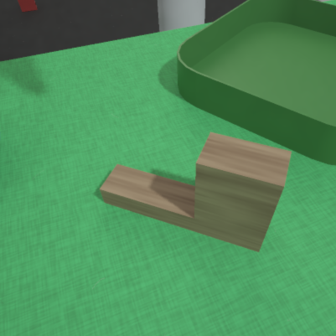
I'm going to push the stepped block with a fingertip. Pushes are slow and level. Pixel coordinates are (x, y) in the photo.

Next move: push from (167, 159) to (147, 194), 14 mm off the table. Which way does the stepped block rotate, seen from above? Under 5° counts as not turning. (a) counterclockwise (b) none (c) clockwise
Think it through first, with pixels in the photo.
In the photo, it goes mostly down.
The center of mass is at (211, 196). Projected to the push's height, it's at (210, 208).
The push's line passes left of the center of mass.
Pushing down, left of the center of mass, turns it counterclockwise.
Answer: a
